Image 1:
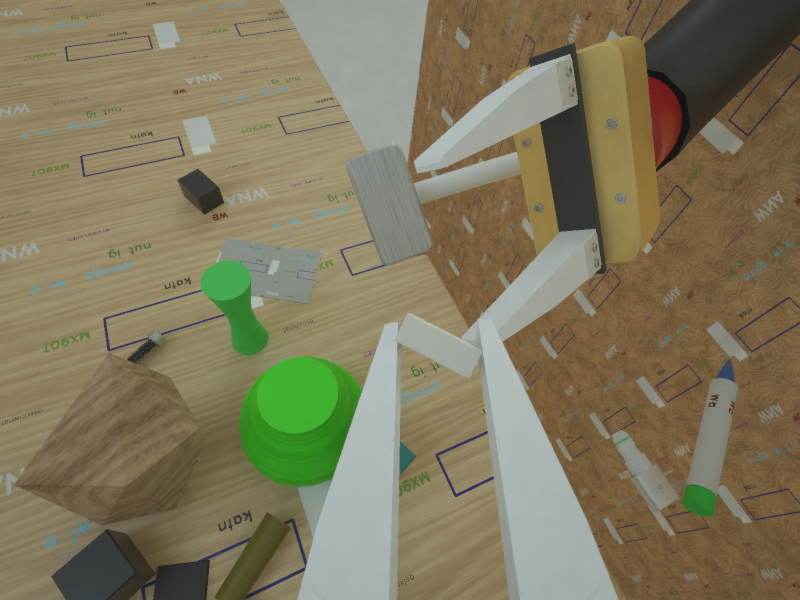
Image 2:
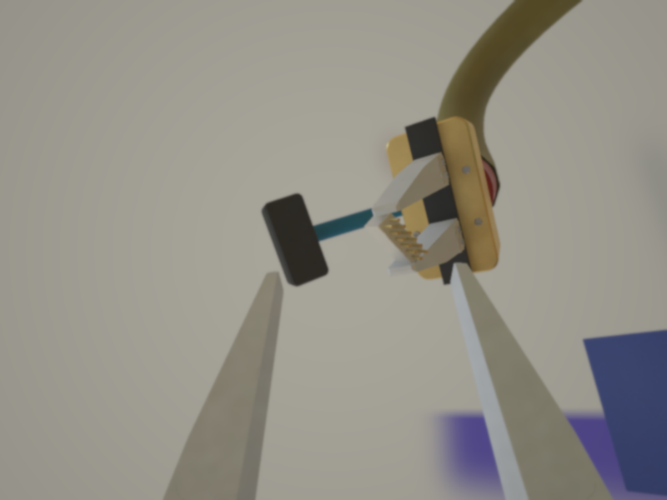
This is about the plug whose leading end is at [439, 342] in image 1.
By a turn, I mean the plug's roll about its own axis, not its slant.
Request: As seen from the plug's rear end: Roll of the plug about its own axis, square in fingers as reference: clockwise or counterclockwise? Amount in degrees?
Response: Clockwise, 30 degrees

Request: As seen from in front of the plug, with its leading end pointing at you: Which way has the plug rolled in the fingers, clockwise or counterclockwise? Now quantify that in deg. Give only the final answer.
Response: Counterclockwise, 30 degrees

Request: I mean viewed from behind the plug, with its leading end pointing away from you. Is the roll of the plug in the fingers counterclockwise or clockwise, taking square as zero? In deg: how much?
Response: Clockwise, 30 degrees

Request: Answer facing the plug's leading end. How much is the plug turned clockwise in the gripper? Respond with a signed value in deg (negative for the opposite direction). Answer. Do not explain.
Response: -30

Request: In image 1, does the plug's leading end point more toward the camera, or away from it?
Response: Away
